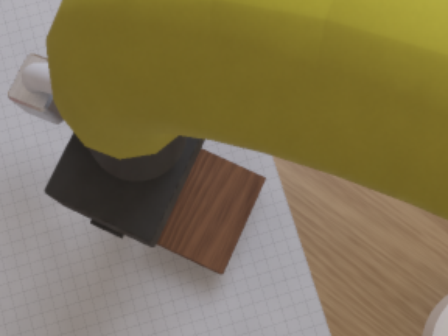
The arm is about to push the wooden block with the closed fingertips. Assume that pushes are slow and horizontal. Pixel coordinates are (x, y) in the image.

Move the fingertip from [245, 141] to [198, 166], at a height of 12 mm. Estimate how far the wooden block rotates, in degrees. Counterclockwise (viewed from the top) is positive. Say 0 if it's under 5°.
20
